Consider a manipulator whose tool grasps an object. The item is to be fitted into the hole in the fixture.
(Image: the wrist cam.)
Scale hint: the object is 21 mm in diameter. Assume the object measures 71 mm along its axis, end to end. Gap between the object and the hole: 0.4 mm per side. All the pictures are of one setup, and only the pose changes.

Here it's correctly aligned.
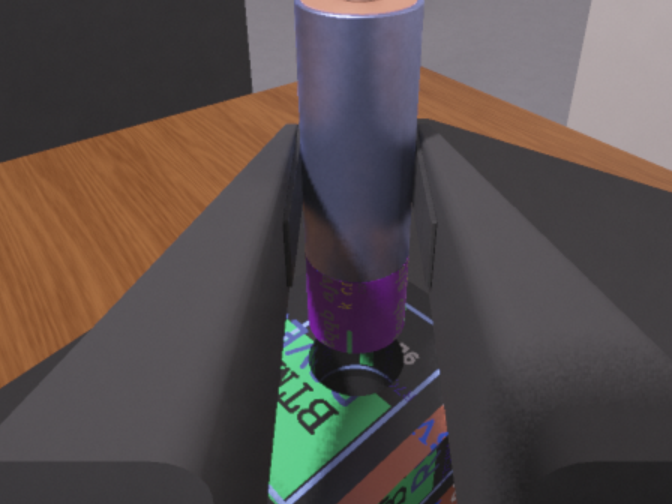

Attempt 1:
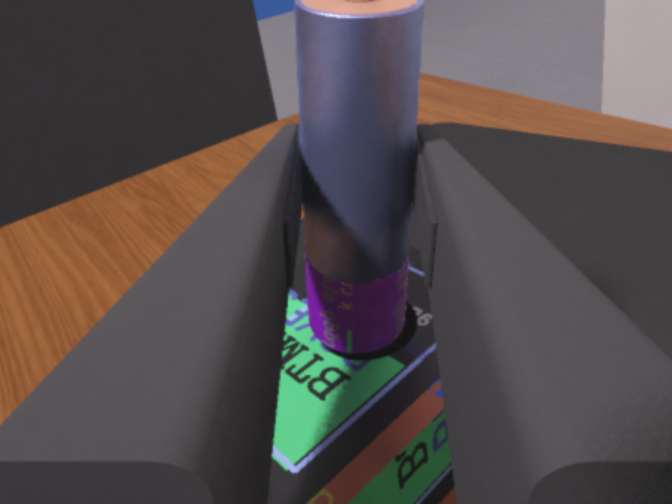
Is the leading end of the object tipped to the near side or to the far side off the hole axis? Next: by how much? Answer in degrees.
5° to the far side

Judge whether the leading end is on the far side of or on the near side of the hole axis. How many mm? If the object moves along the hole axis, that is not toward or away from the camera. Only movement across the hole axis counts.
0.8 mm to the far side

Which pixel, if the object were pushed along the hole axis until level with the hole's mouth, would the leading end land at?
[357, 323]

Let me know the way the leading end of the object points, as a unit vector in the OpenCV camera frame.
[0.00, 0.87, 0.49]

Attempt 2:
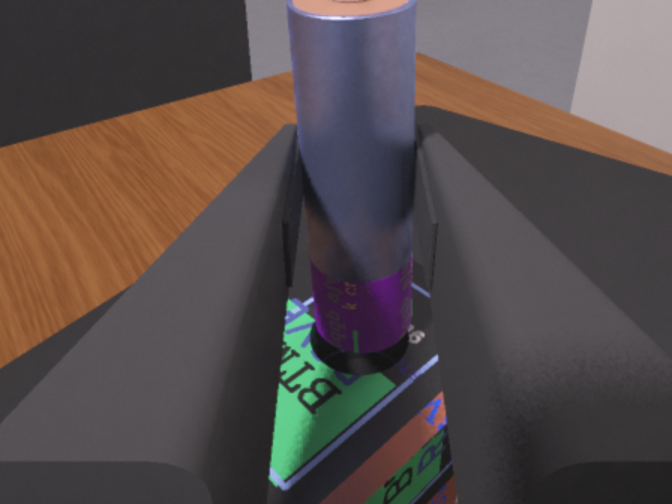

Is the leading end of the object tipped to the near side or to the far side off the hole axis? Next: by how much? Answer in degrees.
0°

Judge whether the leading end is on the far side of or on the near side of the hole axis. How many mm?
1.8 mm to the far side

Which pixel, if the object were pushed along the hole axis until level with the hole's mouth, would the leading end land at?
[362, 329]

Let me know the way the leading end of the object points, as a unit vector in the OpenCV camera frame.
[0.04, 0.87, 0.50]

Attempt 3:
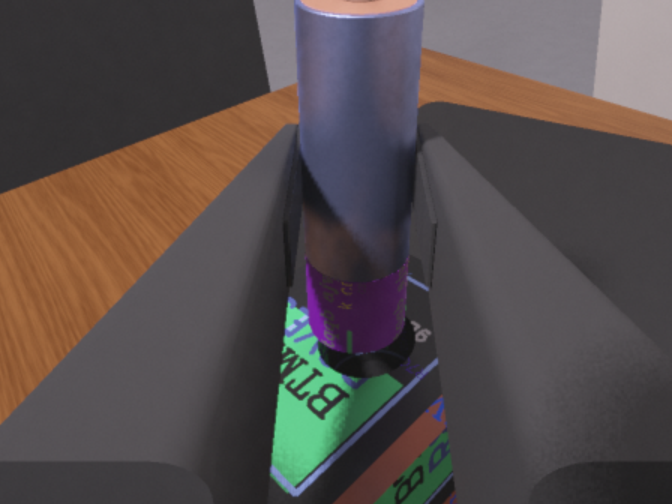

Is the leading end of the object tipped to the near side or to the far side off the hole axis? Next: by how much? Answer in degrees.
1° to the far side

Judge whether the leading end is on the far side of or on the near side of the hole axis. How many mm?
1.0 mm to the far side

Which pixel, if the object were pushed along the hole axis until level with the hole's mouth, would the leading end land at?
[359, 335]

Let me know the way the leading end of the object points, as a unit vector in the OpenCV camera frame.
[0.00, 0.87, 0.49]
